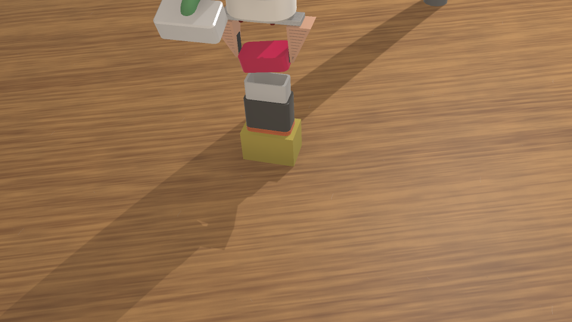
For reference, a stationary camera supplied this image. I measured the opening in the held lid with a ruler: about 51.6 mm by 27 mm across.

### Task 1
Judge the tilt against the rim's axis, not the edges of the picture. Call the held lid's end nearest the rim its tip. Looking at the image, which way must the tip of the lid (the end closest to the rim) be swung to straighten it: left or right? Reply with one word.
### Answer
left

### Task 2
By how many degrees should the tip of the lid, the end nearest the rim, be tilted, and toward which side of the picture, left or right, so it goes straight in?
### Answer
11° to the left

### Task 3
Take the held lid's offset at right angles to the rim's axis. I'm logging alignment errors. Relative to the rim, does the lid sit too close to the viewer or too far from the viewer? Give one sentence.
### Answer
It sits too far from the viewer.

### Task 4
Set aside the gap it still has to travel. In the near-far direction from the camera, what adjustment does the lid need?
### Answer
Move it nearer the camera.

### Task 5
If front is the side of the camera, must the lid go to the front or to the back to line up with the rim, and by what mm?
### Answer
To the front, 5 mm.

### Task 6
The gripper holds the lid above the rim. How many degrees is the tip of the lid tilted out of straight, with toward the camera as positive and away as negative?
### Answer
-4°

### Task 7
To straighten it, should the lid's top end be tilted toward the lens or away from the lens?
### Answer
Away from the lens, 4 degrees.

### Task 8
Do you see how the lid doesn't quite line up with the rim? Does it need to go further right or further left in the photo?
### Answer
It needs to go further left.
